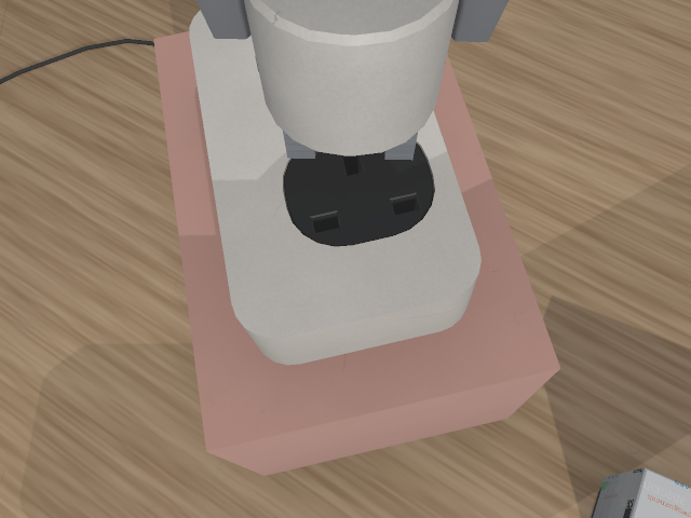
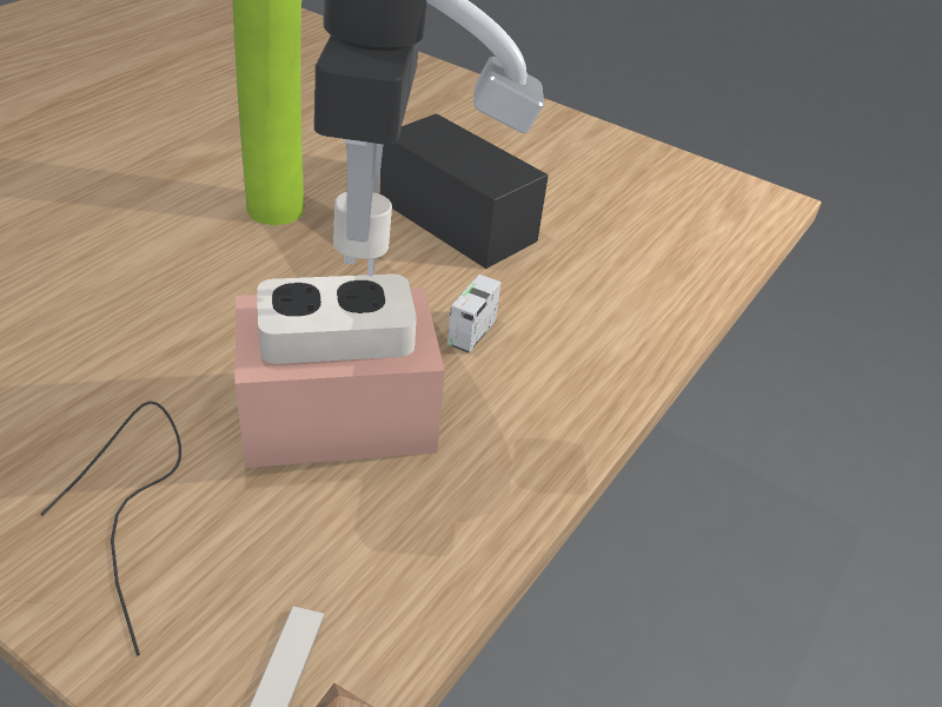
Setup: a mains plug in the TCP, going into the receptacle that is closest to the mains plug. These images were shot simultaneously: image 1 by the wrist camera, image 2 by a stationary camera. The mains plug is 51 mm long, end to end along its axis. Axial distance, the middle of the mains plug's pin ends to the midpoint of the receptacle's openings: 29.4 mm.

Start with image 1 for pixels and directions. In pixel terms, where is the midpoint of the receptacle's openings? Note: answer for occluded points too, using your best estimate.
(357, 183)
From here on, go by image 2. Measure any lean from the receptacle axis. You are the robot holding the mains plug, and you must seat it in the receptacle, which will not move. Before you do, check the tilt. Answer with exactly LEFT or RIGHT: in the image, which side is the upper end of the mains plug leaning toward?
RIGHT
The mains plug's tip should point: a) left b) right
b
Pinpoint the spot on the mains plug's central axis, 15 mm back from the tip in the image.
(360, 246)
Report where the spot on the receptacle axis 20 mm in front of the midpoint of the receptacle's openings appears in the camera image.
(361, 274)
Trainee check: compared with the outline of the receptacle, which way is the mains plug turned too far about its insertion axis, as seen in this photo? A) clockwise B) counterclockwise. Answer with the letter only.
A
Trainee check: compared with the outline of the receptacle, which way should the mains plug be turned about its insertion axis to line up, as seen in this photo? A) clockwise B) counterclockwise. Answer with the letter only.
B
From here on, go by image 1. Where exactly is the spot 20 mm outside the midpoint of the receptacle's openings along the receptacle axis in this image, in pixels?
(354, 142)
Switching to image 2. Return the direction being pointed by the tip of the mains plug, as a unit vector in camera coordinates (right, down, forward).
[-0.13, 0.77, 0.62]
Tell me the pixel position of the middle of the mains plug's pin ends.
(359, 264)
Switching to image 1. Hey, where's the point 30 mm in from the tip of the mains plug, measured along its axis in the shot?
(351, 28)
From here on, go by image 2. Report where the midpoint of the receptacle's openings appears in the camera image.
(361, 296)
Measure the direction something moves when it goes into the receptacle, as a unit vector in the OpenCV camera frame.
[-0.08, 0.74, 0.67]
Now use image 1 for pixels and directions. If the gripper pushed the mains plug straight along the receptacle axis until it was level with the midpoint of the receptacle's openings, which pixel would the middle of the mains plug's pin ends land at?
(356, 179)
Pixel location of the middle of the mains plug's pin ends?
(350, 116)
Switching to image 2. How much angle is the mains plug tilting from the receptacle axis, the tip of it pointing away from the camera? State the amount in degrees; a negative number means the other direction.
-3.1
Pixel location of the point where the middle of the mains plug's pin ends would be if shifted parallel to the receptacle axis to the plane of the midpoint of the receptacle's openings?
(359, 296)
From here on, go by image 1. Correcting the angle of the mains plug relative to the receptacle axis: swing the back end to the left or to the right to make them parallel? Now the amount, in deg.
left, 3.2 degrees
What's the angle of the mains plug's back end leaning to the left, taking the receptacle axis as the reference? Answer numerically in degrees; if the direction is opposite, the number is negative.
-3.2
